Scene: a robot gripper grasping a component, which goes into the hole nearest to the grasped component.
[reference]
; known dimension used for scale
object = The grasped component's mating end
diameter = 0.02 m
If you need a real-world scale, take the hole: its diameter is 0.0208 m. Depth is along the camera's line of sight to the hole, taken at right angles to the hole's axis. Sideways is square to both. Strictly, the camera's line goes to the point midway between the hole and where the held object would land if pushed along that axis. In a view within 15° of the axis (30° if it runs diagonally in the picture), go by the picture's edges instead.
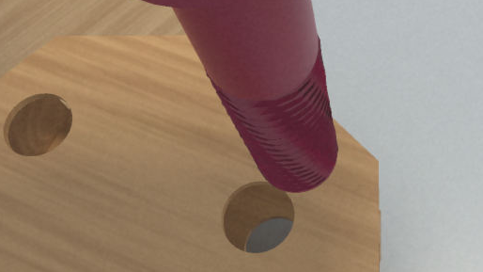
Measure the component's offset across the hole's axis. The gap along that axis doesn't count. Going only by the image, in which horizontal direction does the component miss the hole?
Rightward
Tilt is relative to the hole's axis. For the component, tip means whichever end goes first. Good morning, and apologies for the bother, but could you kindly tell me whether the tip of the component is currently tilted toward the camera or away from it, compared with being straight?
Away
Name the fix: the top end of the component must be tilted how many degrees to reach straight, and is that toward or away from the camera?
2 degrees away from the camera
